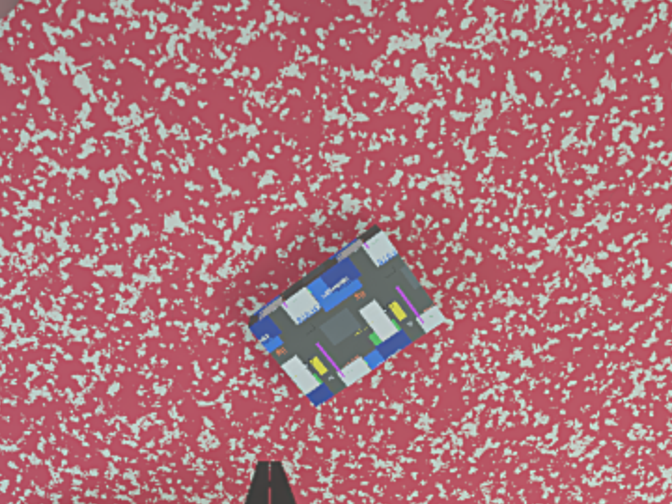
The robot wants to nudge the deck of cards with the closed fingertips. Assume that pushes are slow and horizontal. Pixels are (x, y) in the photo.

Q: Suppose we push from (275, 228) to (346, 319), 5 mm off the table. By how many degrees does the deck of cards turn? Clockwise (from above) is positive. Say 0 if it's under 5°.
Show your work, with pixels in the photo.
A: In the photo, it goes mostly down.
The center of mass is at (345, 318).
The push's line passes through the center of mass.
Pushing down, through the center of mass, slides it with almost no turn.
Answer: 0
